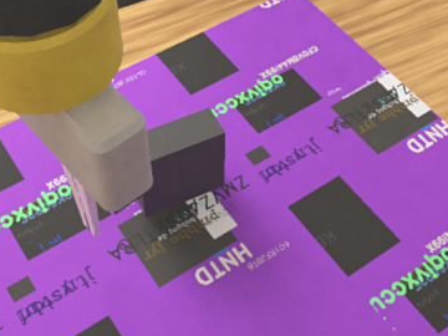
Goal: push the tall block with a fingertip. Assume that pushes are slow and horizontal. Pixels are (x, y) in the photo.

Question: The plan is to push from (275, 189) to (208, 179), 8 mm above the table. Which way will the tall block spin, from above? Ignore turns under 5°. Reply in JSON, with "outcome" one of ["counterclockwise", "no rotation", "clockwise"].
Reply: {"outcome": "counterclockwise"}
